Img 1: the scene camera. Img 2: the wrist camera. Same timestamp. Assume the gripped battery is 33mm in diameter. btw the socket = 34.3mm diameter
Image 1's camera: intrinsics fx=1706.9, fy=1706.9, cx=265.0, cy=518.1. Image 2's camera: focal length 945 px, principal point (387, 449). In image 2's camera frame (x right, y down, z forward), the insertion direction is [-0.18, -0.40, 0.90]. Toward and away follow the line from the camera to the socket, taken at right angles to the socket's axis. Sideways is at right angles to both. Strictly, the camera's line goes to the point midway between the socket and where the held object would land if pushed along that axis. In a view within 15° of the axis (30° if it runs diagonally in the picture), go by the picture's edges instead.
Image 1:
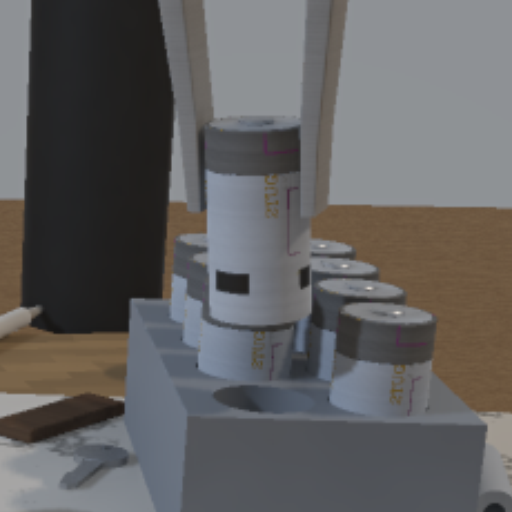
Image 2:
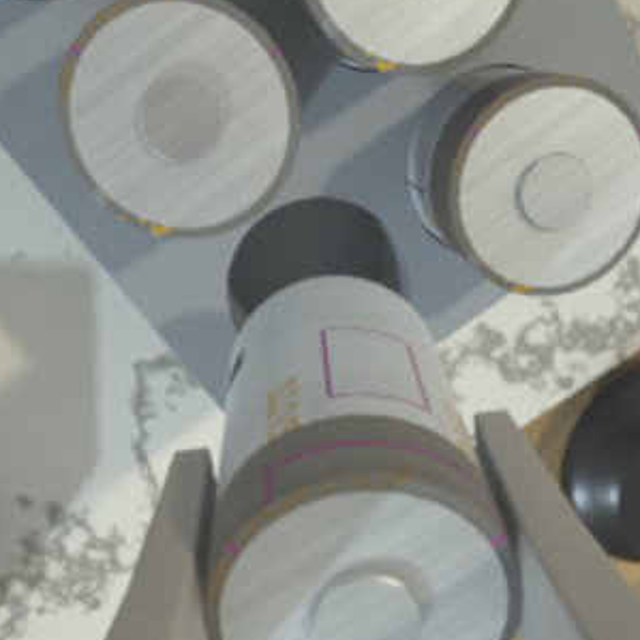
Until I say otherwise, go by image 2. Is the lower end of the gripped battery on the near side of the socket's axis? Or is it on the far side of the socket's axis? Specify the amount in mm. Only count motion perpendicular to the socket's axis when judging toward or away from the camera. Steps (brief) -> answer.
Image 2: tip at (335, 375), socket at (320, 291)
Image 1: tip at (260, 313), socket at (263, 399)
Let g be the gap along the axis, d the offset away from image 2's camera, and s the offset to the right in image 2
s ≈ -3.3 mm
In image 2 it looks 12.9 mm out along the axis: 0.27 g + 0.96 d + 0.03 s = 12.9
In image 1 it looks 27.7 mm out along the axis: 0.97 g - 0.26 d - 0.01 s = 27.7
Solving: g = 29.9 mm, d = 5.1 mm
Answer: 5.1 mm to the far side
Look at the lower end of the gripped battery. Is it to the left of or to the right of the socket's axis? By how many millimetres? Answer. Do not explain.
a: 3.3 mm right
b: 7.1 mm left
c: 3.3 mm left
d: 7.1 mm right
c
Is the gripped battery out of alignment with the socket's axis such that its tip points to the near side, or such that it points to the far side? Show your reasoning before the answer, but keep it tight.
Tip at (335, 375)
50 mm back along its center line: (358, 554)
If it were straight, that would be at (392, 521)
The difference has a component of 18.7 px to the far side
At about 7.73 px/mm, that's 18.7 / 7.73 = 2.4 mm
Its rear end leans asin(2.4 / 50) = 3° that way, so its tip points to the near side
Answer: near side
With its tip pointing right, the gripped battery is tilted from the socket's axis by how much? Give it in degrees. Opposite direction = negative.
6
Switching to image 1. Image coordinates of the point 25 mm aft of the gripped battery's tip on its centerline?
(259, 237)
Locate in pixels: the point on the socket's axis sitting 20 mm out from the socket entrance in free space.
(268, 340)
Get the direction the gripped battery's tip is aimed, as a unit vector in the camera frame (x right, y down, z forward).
[0.02, 0.93, 0.37]
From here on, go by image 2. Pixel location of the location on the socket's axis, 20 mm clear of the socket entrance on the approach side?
(333, 321)
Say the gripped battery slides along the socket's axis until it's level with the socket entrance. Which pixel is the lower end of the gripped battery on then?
(314, 323)
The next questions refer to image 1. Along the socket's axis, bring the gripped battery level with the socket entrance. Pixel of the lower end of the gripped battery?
(253, 402)
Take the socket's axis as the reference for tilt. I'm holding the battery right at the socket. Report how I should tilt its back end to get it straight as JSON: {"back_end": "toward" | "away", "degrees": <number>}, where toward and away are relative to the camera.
{"back_end": "away", "degrees": 3}
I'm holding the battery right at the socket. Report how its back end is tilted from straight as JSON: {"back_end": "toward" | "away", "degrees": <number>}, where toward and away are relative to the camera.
{"back_end": "toward", "degrees": 3}
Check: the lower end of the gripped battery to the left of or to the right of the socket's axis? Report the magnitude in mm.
3.4 mm left
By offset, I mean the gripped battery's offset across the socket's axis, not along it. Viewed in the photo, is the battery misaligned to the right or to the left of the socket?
Left
